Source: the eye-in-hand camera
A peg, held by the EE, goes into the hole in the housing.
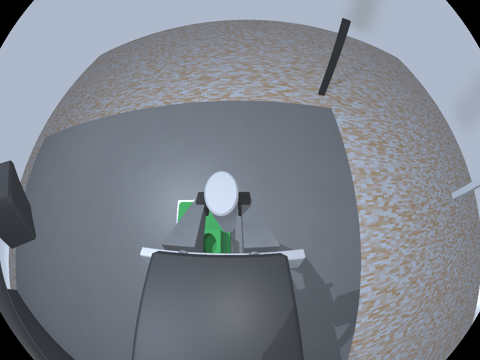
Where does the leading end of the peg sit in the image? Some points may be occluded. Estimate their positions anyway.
[228, 221]
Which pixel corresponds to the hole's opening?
[208, 244]
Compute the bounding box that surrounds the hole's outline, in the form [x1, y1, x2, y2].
[199, 233, 216, 255]
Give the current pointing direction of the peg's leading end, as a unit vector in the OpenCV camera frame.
[-0.03, 0.39, 0.92]
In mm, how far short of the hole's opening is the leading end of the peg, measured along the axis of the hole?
Can't tell exactly from nearly end-on: roughly 19 to 45 mm. A side view would help.
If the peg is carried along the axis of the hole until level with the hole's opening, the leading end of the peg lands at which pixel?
[231, 225]
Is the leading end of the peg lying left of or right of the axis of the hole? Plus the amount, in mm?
32.7 mm right
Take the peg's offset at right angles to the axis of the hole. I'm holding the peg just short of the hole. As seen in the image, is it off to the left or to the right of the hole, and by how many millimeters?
To the right, 32.7 mm
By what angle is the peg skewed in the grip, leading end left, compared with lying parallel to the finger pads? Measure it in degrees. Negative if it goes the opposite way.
0
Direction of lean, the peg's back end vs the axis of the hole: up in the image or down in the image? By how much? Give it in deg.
0 degrees
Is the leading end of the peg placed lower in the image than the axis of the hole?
no
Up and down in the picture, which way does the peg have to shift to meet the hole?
Down
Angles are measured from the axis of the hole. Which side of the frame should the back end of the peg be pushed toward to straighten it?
Left
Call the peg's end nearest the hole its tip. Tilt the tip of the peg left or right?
Right
